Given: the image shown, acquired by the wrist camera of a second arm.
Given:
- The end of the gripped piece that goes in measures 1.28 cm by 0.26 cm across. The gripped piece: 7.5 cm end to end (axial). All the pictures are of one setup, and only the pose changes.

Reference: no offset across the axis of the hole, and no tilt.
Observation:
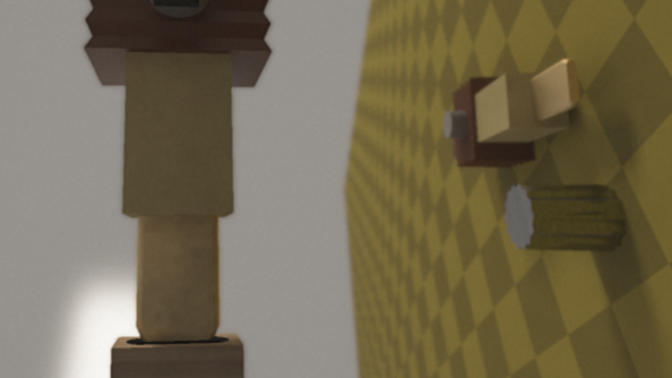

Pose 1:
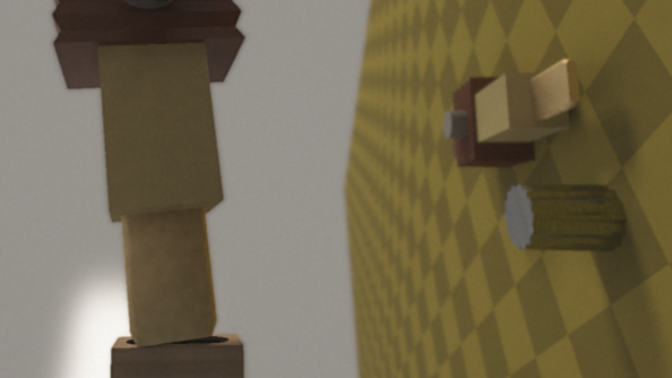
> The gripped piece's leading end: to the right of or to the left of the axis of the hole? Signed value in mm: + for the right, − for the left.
-0.4

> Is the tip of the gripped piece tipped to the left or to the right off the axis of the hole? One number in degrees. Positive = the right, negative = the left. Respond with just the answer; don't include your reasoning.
5.9
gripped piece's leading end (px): [175, 340]
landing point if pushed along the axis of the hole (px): [175, 345]
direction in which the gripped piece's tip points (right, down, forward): [0.12, 0.96, -0.24]
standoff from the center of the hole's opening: 0.7 mm

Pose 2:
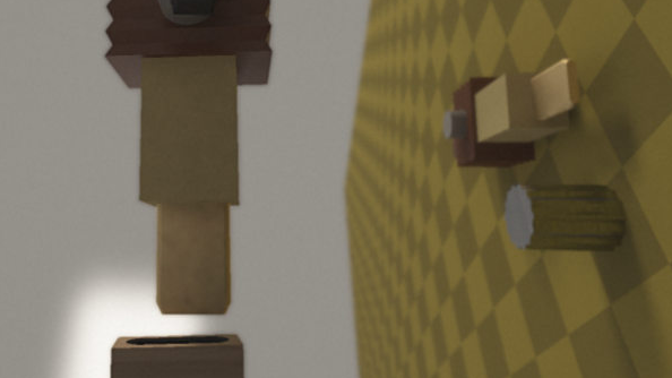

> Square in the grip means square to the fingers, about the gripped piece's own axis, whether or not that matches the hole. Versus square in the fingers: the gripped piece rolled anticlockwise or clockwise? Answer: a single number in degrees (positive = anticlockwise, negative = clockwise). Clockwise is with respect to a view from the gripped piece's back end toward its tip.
-7.6

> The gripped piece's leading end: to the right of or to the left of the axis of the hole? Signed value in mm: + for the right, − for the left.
2.5

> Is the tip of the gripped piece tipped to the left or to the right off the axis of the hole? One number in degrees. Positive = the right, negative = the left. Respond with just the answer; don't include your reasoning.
0.0
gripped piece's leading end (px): [193, 314]
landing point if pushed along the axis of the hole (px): [193, 330]
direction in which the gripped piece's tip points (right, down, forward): [0.01, 0.98, -0.19]
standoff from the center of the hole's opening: 2.6 mm

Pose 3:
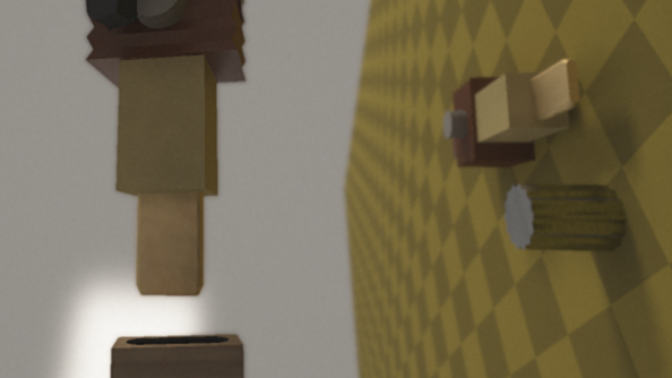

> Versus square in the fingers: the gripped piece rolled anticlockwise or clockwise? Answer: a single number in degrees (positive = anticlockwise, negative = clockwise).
22.4

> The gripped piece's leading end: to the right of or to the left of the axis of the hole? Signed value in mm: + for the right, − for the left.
-1.4

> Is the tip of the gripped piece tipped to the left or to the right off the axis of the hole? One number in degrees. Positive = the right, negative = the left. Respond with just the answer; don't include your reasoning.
0.0
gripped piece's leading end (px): [169, 295]
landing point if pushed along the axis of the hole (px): [169, 324]
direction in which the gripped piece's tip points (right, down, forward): [0.01, 0.98, -0.19]
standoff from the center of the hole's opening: 5.0 mm

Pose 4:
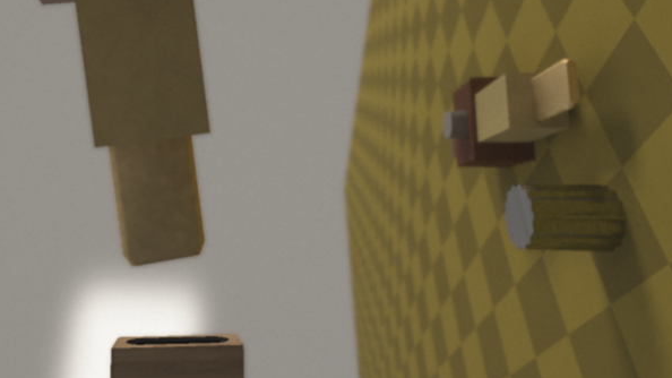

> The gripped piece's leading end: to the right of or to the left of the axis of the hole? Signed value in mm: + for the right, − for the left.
-1.9

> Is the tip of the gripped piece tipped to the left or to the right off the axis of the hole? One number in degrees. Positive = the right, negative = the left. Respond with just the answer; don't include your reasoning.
7.7
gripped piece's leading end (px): [166, 259]
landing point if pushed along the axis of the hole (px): [165, 341]
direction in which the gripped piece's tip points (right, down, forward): [0.13, 0.99, 0.03]
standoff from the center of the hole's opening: 11.9 mm
